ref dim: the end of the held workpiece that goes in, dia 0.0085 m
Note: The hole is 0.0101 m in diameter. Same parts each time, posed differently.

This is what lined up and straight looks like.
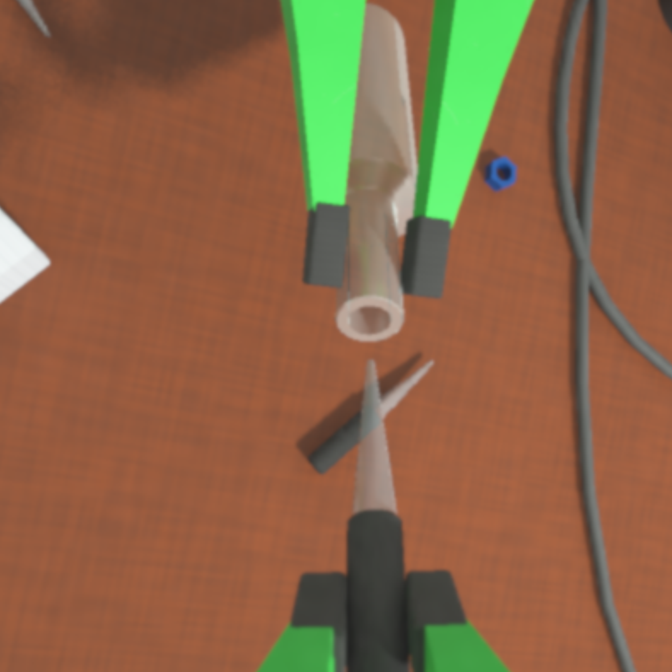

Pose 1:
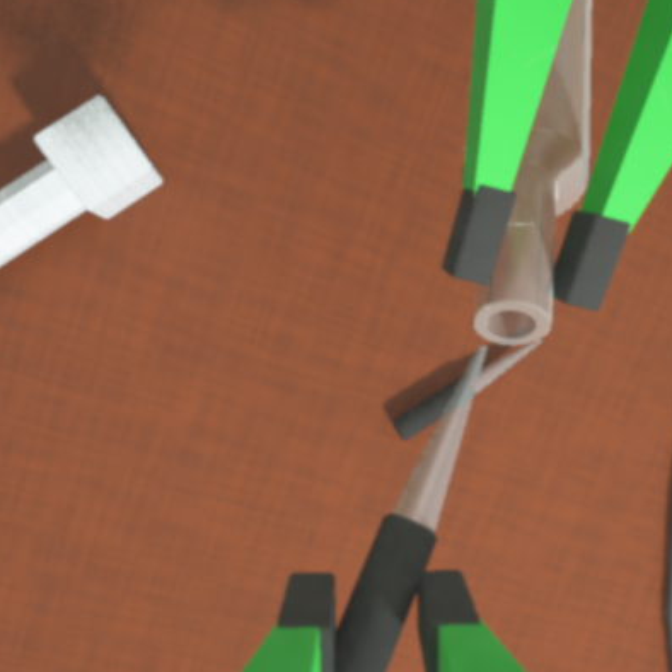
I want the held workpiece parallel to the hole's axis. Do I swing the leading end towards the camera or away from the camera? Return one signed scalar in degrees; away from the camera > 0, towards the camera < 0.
7

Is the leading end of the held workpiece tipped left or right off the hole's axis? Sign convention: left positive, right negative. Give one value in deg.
-15
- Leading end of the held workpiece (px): x=482, y=347
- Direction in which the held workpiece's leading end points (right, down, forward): [0.39, -0.88, 0.26]

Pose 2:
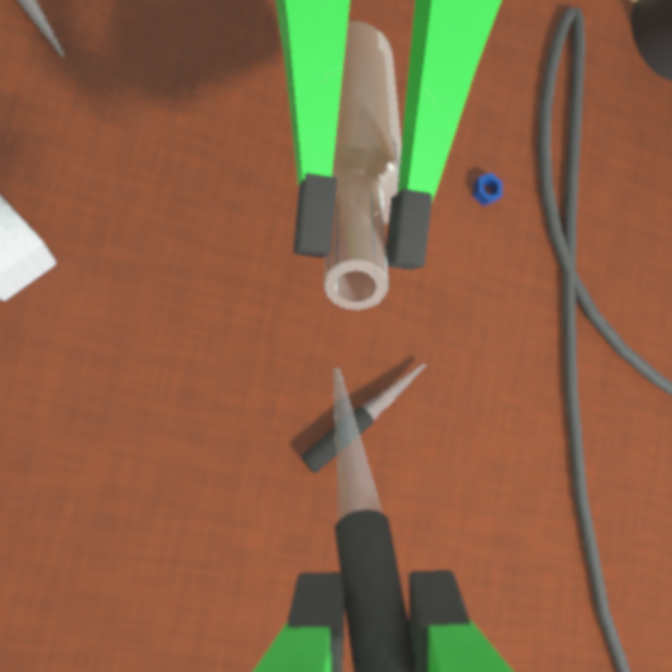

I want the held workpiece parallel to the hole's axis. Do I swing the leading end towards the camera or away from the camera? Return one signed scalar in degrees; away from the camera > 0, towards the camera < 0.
1

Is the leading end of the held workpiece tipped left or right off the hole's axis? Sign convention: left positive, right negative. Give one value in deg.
8
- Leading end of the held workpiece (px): x=336, y=370
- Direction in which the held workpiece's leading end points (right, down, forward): [-0.15, -0.80, 0.59]

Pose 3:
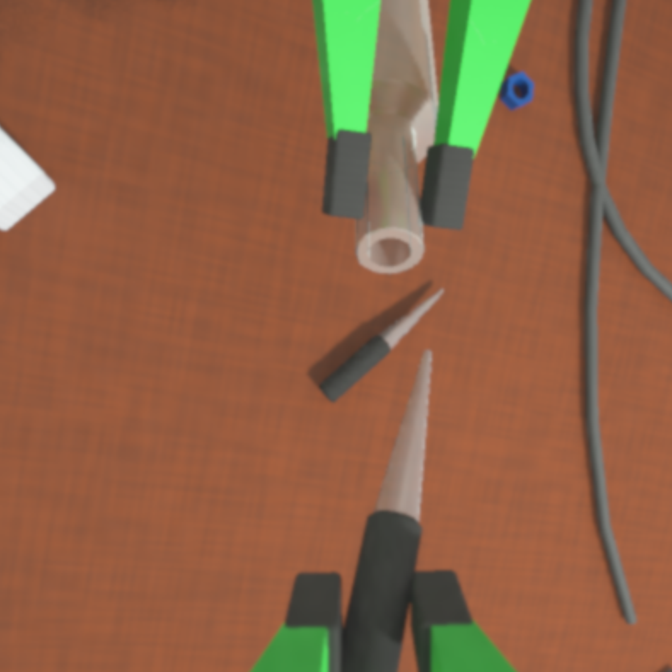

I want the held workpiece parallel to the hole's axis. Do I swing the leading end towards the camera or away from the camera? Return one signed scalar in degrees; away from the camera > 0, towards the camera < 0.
-2

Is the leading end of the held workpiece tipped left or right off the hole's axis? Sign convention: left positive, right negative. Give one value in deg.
-13
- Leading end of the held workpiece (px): x=427, y=352
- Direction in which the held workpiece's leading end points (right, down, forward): [0.21, -0.87, 0.44]

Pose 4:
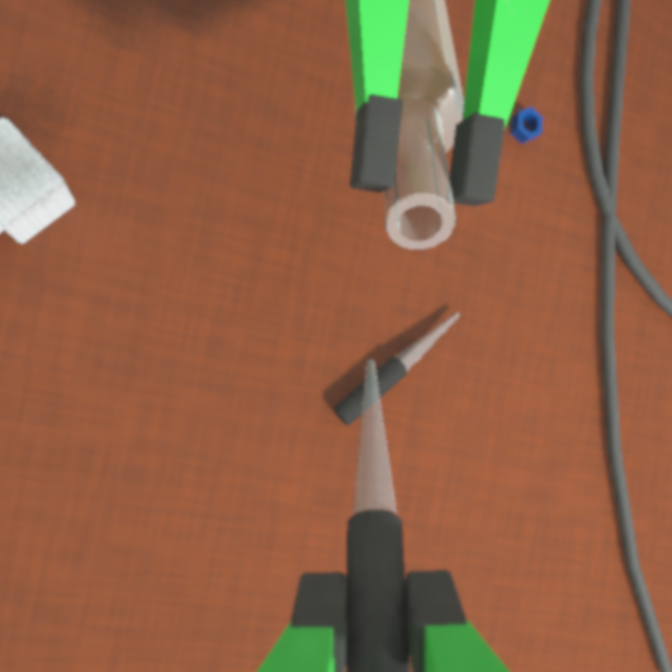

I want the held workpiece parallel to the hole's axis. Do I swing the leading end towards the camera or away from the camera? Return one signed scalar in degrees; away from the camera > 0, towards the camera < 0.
0

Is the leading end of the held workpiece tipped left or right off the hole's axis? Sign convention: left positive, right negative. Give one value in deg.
0
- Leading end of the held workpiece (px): x=370, y=361
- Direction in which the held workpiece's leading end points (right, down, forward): [-0.02, -0.83, 0.55]

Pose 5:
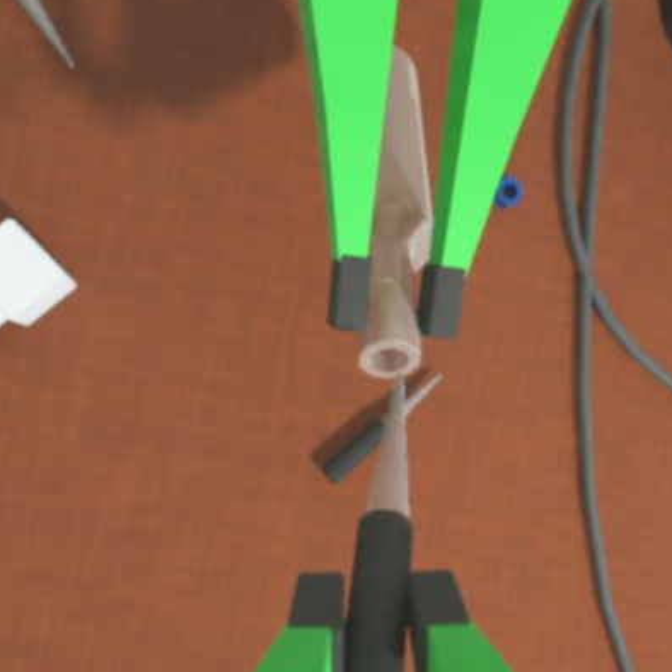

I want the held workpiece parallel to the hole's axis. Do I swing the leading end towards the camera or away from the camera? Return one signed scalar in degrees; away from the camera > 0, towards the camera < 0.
-7

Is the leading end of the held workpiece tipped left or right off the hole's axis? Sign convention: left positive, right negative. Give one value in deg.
-6
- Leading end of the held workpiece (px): x=399, y=375
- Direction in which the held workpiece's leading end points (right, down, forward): [0.11, -0.77, 0.63]

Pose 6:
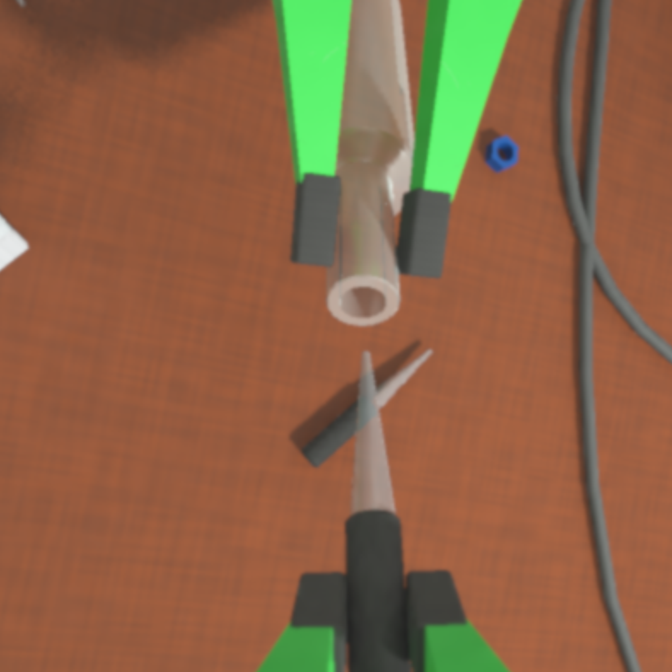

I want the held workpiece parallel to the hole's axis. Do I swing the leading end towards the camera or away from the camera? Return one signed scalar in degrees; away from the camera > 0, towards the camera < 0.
3

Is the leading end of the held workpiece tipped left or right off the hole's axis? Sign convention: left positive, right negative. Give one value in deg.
1
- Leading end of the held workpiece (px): x=365, y=353
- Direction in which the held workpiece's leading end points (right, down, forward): [-0.04, -0.87, 0.49]

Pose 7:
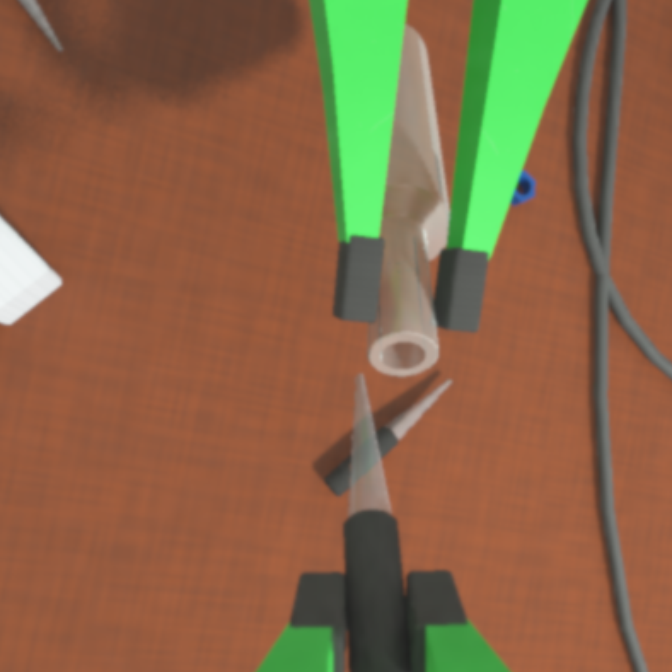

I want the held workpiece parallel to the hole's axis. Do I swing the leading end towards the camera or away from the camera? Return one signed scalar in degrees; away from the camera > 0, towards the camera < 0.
-6

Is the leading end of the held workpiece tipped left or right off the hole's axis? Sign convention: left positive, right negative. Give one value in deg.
3
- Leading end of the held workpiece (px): x=359, y=376
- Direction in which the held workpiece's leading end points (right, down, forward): [-0.06, -0.77, 0.63]
